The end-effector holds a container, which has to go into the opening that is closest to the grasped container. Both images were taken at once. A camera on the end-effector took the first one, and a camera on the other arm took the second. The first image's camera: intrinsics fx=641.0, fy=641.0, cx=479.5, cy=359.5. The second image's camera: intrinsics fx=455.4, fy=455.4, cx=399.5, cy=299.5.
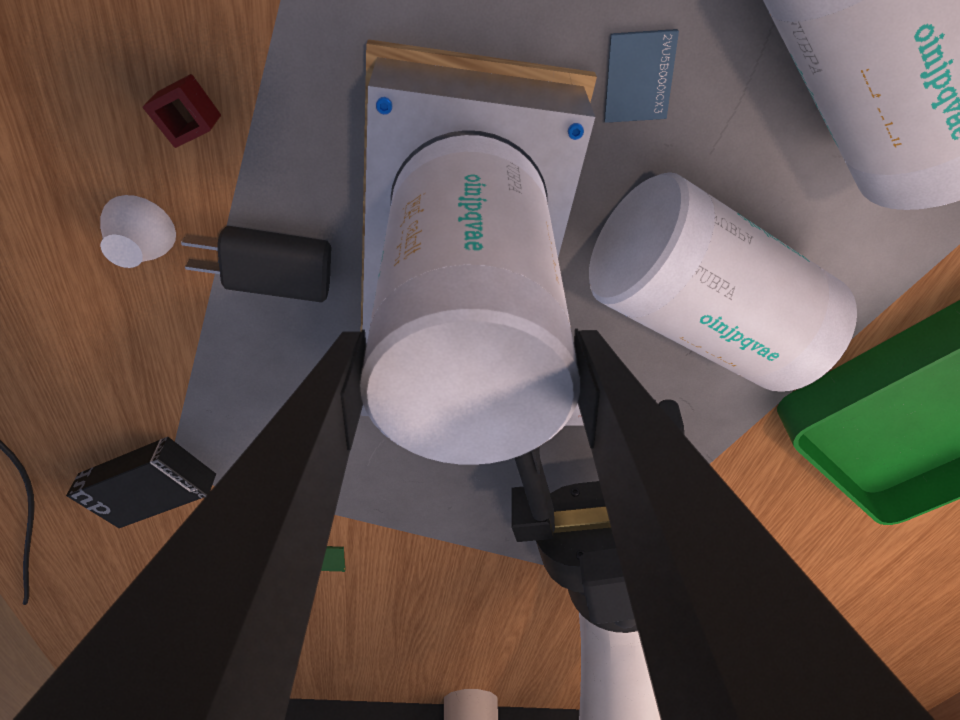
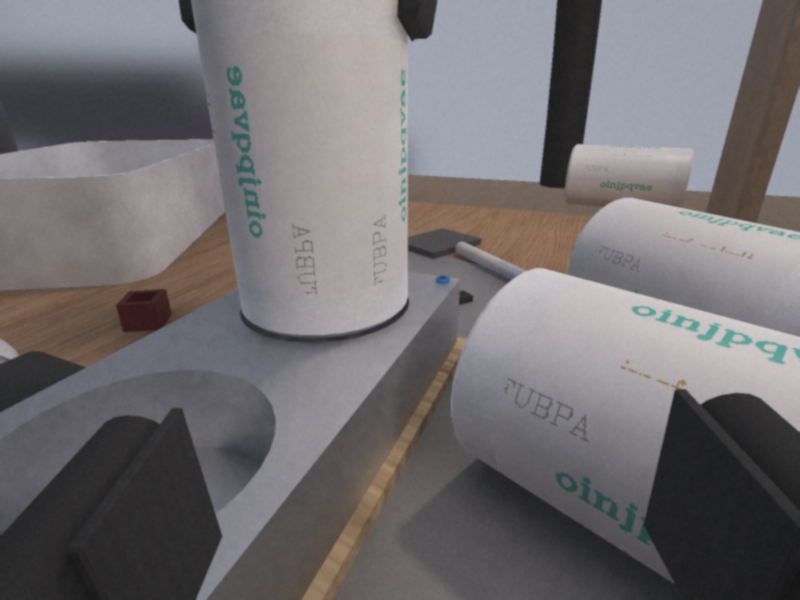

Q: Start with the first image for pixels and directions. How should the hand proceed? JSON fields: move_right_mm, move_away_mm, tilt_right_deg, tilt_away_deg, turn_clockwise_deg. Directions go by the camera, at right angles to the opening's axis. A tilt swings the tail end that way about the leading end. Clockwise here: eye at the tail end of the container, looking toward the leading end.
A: {"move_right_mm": -0.1, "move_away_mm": 0.0, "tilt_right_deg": 0, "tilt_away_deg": 0, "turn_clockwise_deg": 0}
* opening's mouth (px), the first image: (469, 207)
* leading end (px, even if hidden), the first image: (469, 207)
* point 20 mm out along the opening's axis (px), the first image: (469, 235)
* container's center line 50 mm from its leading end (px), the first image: (469, 286)
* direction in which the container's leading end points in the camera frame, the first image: [-0.02, -0.68, 0.73]
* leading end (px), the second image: (326, 301)
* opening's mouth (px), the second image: (326, 302)
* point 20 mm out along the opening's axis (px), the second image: (322, 248)
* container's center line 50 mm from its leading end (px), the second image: (315, 154)
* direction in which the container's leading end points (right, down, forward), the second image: [0.01, 0.91, 0.41]
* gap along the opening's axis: 0 mm
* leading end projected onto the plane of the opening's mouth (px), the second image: (326, 302)
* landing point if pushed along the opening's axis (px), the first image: (469, 207)
